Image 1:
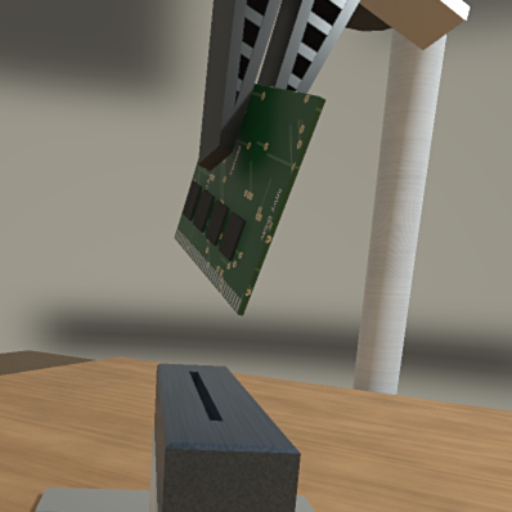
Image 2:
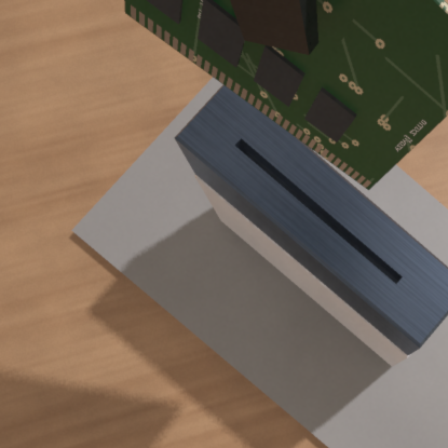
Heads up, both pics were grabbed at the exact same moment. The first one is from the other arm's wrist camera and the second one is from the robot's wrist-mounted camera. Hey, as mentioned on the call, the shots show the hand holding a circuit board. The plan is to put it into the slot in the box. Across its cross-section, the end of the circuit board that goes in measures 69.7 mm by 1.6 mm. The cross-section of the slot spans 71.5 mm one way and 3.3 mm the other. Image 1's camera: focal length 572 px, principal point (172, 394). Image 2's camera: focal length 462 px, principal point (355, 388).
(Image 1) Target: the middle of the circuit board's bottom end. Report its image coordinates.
(203, 271)
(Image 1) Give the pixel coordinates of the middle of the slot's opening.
(202, 391)
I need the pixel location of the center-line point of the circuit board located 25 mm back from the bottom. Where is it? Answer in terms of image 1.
(229, 192)
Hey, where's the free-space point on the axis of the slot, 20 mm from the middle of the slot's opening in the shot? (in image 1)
(206, 324)
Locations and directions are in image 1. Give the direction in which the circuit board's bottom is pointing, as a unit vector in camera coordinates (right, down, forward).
[-0.29, 0.84, 0.45]
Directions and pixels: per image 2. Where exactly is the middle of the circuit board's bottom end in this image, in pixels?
(260, 109)
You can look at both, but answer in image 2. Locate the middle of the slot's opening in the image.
(319, 211)
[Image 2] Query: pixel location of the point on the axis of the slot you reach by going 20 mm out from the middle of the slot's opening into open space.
(317, 183)
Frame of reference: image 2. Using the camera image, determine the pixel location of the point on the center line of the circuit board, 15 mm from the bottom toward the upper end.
(275, 71)
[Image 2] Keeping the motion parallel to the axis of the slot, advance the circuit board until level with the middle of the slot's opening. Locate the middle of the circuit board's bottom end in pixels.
(276, 175)
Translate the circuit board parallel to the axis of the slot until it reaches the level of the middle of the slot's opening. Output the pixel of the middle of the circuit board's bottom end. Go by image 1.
(196, 379)
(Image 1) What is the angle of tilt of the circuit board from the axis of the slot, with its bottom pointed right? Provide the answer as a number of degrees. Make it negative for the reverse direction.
-15
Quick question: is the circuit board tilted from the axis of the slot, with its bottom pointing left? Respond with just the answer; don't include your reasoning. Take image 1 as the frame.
Yes
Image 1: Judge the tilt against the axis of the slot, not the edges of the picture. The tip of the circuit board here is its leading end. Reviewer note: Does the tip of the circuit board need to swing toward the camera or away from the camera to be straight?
The tip needs to swing 15° toward the camera.
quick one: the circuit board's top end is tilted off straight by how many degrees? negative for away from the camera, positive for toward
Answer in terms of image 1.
+15°
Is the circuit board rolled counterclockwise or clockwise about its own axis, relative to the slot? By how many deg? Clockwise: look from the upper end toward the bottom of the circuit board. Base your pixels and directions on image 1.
15° counterclockwise
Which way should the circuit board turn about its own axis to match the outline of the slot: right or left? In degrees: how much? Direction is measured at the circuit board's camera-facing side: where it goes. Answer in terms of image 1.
15° left
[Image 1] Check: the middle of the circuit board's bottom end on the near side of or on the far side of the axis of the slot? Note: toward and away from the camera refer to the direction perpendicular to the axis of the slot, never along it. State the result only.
Far side
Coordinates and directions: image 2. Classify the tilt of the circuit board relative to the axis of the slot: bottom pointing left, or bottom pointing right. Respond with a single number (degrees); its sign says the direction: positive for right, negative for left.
-21
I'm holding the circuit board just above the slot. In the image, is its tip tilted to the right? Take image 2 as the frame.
No
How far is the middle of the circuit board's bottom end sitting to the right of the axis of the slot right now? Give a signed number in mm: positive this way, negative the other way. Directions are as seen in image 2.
-12
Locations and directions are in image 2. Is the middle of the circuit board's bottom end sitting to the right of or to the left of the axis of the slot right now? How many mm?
12 mm left
